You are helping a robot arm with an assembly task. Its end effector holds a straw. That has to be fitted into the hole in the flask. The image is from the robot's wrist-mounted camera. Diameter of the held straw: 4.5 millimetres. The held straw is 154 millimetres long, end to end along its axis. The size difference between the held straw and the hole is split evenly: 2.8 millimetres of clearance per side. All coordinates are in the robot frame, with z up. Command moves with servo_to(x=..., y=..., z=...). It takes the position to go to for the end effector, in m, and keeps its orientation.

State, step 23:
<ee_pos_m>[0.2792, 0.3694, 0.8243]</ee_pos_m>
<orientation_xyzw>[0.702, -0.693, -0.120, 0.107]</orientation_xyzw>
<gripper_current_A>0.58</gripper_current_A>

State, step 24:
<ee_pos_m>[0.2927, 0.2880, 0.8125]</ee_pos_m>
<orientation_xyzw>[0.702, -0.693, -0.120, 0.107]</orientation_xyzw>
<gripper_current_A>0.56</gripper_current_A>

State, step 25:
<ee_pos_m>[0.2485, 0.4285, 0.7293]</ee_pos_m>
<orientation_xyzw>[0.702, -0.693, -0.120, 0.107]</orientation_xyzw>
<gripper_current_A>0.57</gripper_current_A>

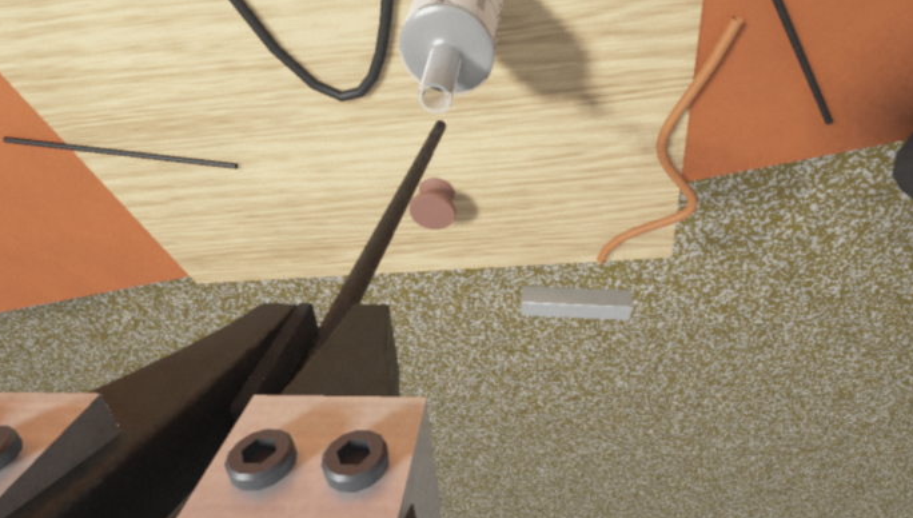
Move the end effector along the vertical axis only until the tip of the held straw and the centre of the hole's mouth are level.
servo_to(x=0.2485, y=0.4285, z=0.7170)
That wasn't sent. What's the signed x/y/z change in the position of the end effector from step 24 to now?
[-0.0442, 0.1405, -0.0832]
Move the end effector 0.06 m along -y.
servo_to(x=0.2485, y=0.3685, z=0.7293)
